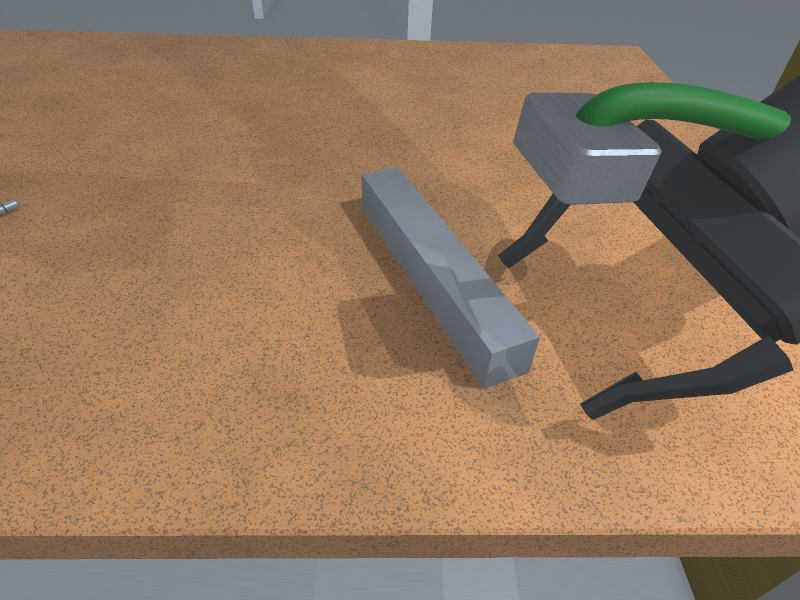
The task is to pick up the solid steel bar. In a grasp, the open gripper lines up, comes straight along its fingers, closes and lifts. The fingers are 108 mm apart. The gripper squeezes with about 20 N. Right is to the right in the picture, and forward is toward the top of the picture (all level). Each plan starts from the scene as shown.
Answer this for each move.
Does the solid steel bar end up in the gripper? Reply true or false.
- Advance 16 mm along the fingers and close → false
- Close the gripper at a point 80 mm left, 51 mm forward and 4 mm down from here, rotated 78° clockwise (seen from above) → true
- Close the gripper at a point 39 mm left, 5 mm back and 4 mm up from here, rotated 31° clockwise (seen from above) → false
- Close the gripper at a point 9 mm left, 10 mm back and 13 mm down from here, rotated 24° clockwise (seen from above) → false
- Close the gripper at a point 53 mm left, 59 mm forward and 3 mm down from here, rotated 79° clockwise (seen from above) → true
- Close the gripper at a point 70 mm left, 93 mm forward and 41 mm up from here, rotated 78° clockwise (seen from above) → false
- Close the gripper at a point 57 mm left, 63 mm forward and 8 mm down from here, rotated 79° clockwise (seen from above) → true
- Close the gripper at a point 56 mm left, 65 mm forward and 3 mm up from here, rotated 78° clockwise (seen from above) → true
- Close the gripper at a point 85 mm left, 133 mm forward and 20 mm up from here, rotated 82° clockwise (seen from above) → false
